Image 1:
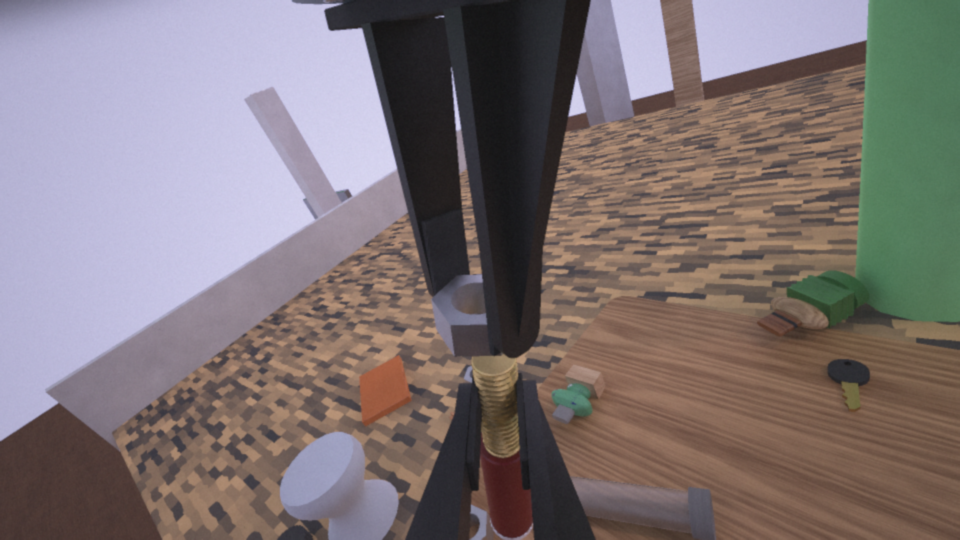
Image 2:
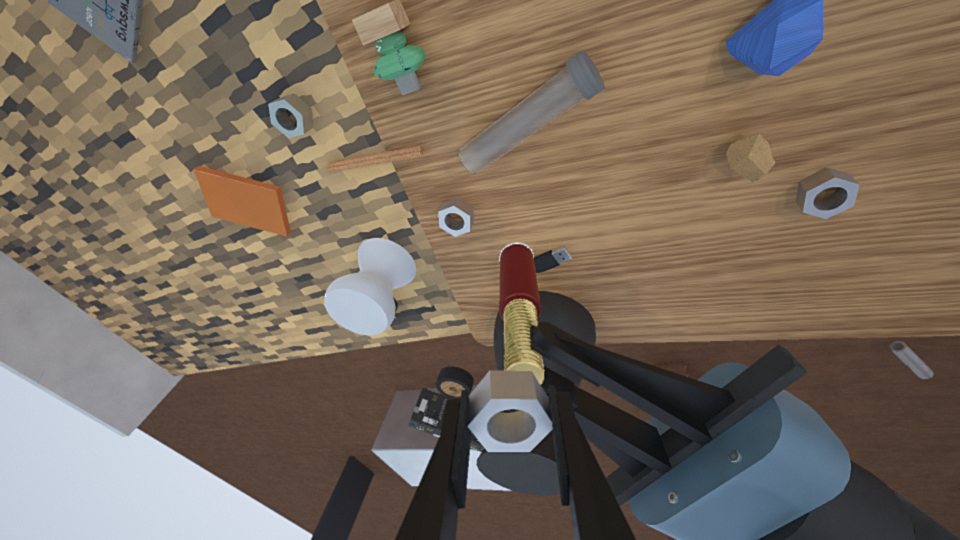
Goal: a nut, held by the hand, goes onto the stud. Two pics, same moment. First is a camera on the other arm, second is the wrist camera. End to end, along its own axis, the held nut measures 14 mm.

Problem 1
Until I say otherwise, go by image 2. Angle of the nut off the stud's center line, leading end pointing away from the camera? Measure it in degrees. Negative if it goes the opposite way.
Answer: 0
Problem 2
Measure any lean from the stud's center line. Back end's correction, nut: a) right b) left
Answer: b
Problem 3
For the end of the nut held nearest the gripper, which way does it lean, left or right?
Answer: right
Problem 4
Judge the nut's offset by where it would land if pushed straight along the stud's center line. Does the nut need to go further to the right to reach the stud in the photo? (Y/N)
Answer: Y
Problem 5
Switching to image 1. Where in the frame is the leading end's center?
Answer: (479, 328)
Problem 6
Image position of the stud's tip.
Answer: (493, 358)
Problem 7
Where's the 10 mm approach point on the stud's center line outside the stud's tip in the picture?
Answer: (491, 335)
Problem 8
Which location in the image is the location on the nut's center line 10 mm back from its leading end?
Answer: (477, 306)
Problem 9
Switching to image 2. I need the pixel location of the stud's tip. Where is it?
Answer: (524, 377)
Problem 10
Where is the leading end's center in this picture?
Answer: (508, 396)
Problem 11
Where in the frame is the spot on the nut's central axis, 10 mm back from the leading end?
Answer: (510, 418)
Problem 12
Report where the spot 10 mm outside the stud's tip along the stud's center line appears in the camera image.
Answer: (525, 397)
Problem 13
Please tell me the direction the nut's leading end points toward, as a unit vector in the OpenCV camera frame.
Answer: [-0.02, -0.47, 0.88]
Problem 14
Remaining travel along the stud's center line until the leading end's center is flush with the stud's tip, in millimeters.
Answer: 9 mm
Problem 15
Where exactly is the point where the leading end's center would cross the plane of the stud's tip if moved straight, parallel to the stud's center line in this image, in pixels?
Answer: (508, 378)
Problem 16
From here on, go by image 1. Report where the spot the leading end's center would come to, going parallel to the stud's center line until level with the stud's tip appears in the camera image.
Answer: (482, 349)
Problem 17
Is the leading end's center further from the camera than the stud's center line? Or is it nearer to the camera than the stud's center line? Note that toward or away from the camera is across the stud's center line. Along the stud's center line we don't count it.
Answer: Further
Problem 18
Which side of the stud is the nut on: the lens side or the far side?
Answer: the far side
